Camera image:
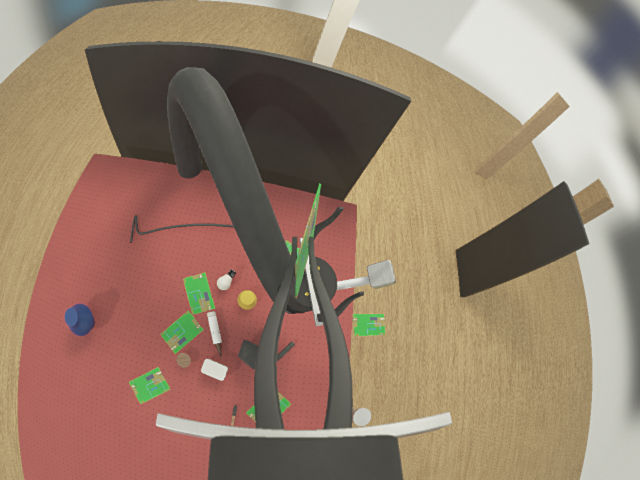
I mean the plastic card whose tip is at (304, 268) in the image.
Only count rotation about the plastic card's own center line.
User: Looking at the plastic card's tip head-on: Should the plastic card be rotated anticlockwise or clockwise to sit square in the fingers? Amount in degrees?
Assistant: clockwise, 15 deg
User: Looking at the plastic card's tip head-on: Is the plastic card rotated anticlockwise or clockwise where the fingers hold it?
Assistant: anticlockwise
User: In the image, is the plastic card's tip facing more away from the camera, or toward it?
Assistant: away
